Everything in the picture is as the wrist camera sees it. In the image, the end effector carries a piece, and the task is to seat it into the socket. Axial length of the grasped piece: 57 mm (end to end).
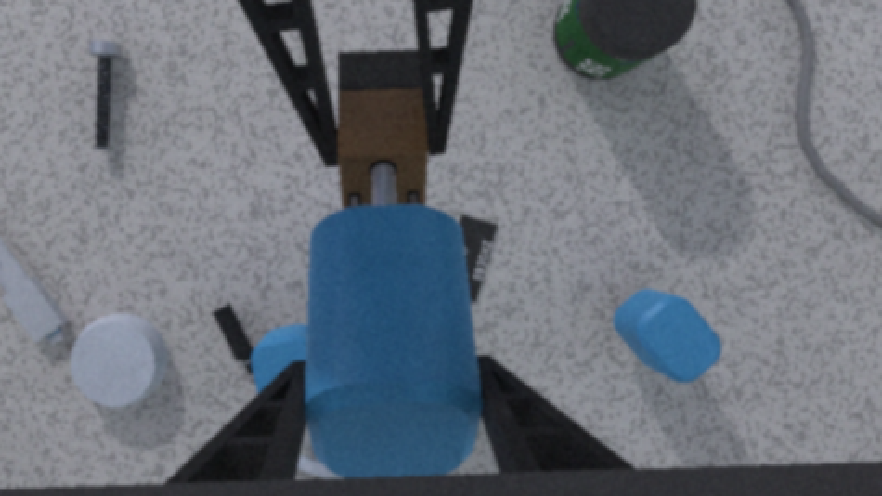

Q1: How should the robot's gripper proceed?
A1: It's lined up and straight, so slide it straight in.
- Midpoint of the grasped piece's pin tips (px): (383, 188)
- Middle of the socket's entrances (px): (383, 187)
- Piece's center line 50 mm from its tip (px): (392, 406)
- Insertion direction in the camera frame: [-0.02, -0.80, 0.60]
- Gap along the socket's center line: 0.2 mm
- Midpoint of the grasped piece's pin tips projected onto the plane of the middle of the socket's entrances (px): (383, 187)
